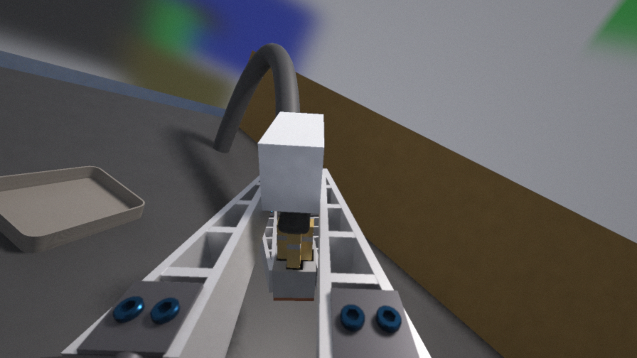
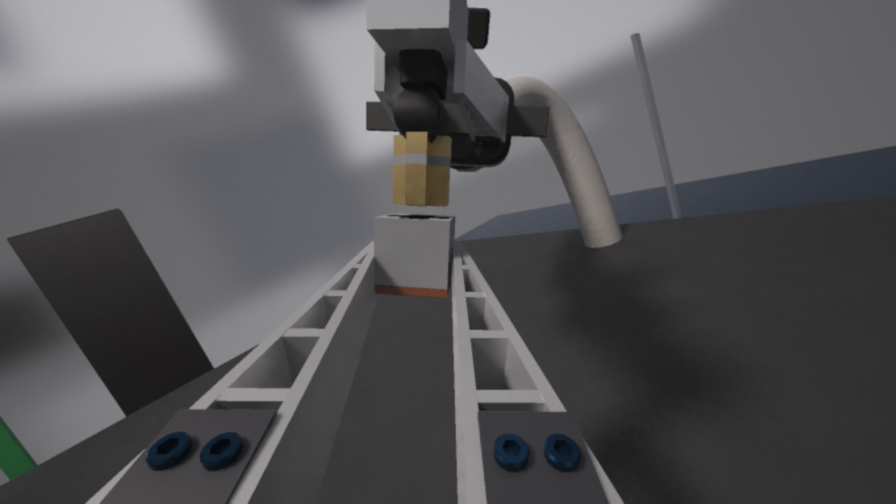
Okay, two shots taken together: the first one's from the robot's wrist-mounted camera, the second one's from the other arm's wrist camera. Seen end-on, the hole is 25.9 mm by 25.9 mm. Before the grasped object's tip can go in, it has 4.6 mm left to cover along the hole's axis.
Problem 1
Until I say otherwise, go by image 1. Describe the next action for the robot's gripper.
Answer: Roll the grasped object 2.4° anticlockwise, as seen from its back end. Move the grasped object 4.6 mm further from the camera. Then slide it straight in.
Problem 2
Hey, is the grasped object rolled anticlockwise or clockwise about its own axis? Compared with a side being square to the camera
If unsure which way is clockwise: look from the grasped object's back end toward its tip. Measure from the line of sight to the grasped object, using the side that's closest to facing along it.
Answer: clockwise
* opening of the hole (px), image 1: (295, 254)
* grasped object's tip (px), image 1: (295, 255)
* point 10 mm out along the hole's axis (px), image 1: (295, 244)
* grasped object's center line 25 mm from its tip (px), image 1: (295, 225)
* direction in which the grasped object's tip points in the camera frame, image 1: [-0.06, 0.89, 0.45]
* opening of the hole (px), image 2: (418, 216)
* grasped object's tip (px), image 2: (421, 205)
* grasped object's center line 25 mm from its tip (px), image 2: (422, 144)
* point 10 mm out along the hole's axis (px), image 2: (419, 192)
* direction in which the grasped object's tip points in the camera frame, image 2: [-0.04, 0.99, 0.15]
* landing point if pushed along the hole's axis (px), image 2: (420, 216)
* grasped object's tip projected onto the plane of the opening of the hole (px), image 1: (295, 259)
